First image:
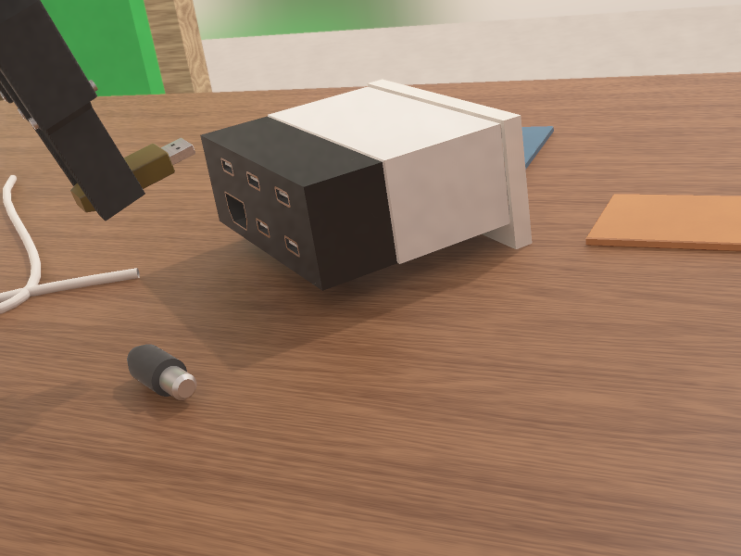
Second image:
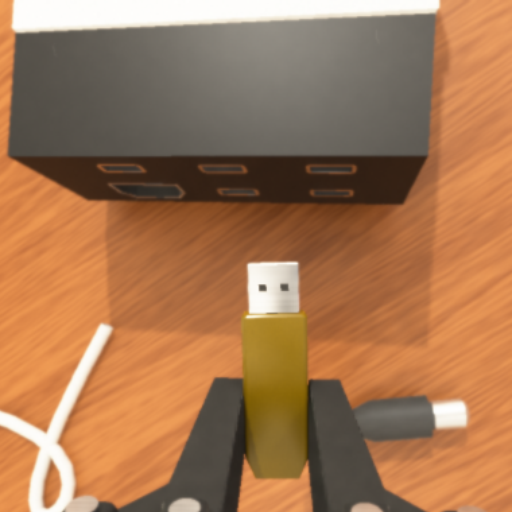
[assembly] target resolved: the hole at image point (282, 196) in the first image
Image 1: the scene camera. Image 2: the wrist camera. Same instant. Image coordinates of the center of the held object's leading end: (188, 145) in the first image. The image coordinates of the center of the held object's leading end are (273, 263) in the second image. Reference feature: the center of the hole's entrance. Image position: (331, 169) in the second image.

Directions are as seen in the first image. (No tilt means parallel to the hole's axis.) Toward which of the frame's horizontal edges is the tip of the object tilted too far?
Toward the top edge
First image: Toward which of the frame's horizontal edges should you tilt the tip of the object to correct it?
Toward the bottom edge
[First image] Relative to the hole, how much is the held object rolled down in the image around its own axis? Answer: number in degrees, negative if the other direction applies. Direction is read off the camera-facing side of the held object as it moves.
7
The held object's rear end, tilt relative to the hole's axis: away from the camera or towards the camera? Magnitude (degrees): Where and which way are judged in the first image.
0°
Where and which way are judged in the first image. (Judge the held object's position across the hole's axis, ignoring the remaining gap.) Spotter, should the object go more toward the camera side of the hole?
Yes
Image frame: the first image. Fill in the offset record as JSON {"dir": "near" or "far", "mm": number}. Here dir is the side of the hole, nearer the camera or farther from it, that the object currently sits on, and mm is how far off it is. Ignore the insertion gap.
{"dir": "far", "mm": 1.7}
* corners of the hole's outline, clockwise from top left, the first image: (275, 188), (287, 194), (289, 205), (277, 199)
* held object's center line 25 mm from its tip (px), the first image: (138, 170)
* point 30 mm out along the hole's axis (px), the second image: (325, 267)
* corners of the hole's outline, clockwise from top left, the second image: (309, 166), (352, 166), (351, 172), (310, 171)
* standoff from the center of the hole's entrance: 33.9 mm
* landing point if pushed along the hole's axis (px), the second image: (281, 123)
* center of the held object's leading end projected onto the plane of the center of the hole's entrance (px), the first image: (258, 125)
